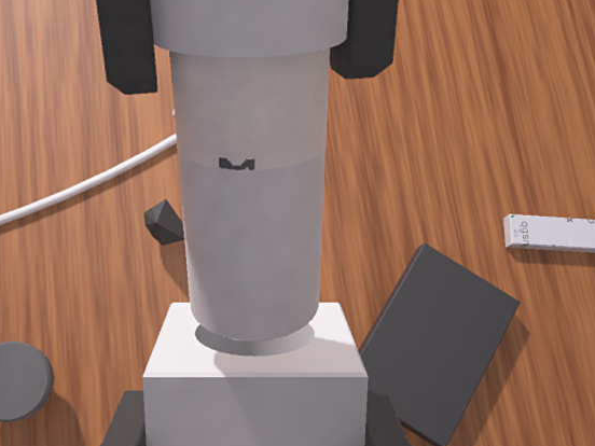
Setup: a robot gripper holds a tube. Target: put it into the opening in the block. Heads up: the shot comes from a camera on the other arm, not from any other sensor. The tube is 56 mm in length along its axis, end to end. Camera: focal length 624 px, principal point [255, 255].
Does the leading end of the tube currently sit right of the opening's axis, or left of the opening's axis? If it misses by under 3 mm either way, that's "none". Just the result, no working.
none

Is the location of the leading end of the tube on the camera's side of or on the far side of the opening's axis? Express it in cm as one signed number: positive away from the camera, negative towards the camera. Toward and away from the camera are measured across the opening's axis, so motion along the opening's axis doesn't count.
-1.09

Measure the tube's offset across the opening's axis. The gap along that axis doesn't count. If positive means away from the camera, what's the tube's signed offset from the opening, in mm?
-10.9 mm

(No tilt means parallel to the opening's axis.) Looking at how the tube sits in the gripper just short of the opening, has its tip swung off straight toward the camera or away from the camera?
Its tip has swung 14.5° away from the camera.

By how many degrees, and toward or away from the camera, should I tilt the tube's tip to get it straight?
14.5 degrees, toward the camera.

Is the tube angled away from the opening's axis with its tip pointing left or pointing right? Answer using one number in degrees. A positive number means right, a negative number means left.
0.9

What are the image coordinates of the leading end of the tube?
[254, 306]

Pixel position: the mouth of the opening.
[254, 331]

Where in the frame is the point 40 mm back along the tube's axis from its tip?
[249, 51]

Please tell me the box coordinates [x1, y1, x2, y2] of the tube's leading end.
[197, 276, 312, 341]

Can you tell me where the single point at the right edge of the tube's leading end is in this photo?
[311, 305]

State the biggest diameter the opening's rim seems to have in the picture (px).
120 px

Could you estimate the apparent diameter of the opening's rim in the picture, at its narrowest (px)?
45 px

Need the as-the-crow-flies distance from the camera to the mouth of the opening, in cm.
11.4 cm

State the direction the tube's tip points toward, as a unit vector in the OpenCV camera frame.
[0.02, 0.87, 0.49]

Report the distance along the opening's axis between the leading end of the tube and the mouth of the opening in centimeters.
0.87 cm

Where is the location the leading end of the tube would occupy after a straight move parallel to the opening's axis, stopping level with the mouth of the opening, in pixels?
[254, 356]

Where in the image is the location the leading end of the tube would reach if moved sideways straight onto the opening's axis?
[254, 285]
